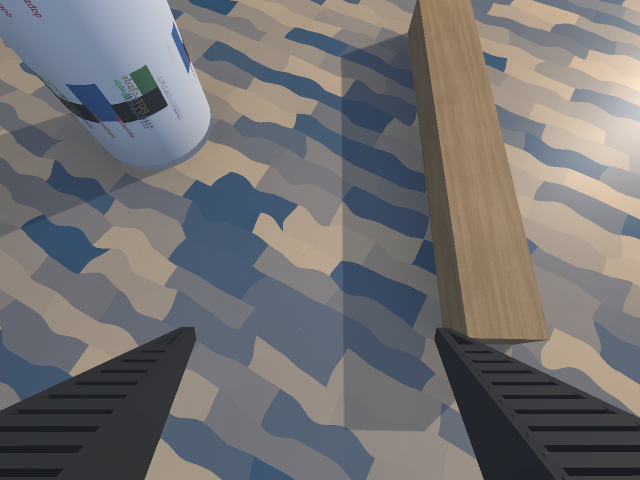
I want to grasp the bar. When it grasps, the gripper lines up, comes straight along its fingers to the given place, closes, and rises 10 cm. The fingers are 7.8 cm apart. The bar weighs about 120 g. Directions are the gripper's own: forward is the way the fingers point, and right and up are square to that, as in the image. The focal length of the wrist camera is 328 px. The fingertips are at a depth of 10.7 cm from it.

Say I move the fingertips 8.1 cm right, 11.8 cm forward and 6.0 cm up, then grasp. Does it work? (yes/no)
yes

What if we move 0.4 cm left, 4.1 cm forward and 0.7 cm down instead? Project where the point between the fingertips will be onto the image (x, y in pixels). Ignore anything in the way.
(307, 286)

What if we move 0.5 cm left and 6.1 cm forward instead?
(306, 252)

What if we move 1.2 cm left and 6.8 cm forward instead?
(292, 246)

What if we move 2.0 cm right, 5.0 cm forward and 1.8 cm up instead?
(361, 228)
